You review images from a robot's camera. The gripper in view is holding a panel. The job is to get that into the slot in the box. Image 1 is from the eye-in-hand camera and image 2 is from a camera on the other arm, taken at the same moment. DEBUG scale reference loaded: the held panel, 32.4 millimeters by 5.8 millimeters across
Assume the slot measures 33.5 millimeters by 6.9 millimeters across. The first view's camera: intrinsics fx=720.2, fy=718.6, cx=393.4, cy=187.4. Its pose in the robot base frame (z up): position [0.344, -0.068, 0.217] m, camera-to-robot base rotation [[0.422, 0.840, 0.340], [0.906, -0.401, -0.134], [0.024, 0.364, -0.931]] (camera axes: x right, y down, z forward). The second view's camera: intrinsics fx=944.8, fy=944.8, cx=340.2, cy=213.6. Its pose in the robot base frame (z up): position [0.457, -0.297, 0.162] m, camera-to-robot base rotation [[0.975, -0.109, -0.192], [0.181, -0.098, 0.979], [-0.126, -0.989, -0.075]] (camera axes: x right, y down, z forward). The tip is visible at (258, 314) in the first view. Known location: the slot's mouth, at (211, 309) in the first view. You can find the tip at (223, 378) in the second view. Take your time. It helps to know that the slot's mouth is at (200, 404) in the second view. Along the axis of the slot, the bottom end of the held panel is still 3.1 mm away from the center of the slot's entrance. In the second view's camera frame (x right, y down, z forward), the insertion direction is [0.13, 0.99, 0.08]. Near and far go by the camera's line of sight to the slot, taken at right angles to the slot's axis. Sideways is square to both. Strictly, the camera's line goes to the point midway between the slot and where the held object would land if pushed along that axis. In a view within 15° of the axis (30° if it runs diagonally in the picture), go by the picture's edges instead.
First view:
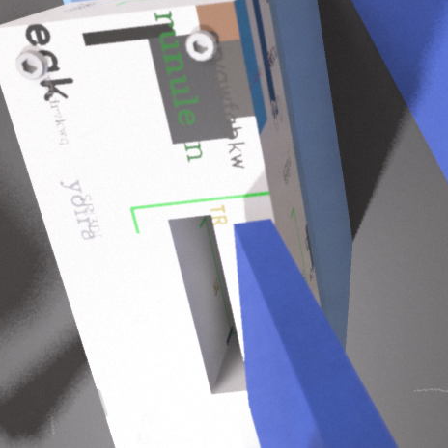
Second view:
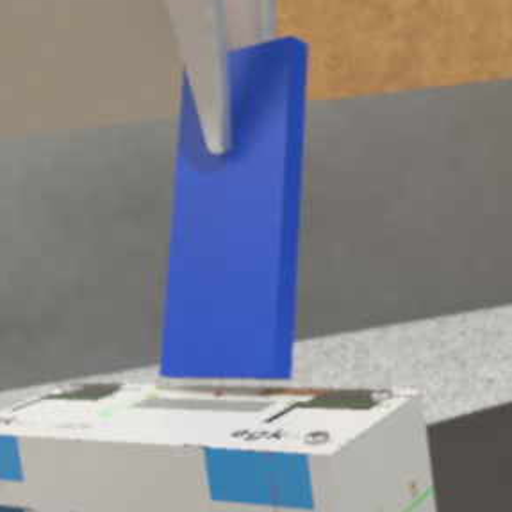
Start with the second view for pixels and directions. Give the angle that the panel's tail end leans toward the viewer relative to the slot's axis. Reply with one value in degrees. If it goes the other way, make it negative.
-15
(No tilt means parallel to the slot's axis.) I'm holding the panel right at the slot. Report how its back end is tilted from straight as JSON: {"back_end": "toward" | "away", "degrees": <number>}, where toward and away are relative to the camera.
{"back_end": "away", "degrees": 15}
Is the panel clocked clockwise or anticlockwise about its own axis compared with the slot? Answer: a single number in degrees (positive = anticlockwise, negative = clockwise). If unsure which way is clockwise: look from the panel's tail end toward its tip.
-7
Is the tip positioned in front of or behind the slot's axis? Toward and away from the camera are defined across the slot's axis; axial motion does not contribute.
behind
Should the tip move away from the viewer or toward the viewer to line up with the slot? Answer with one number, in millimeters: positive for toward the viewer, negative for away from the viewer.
6
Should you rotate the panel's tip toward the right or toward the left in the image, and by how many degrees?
Toward the right, 12°
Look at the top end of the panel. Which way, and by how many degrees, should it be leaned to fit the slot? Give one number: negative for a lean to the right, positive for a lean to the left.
+12°
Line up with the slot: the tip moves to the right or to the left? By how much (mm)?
left, 5 mm
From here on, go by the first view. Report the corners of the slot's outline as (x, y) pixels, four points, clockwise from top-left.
(167, 219), (211, 214), (250, 391), (211, 395)
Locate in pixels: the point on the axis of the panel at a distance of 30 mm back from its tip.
(302, 427)
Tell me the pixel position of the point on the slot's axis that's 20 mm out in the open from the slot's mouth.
(180, 384)
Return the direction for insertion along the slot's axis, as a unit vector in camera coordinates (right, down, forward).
[-0.02, -0.36, 0.93]
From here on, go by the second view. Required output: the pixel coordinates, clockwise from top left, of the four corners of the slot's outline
(126, 407), (148, 397), (278, 401), (259, 412)
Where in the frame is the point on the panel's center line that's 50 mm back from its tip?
(237, 148)
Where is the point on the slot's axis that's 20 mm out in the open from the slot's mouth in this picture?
(186, 307)
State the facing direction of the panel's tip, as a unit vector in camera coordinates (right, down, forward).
[-0.04, 0.98, -0.21]
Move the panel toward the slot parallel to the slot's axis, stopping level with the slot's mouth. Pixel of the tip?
(225, 392)
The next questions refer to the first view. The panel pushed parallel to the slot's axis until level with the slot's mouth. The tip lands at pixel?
(261, 304)
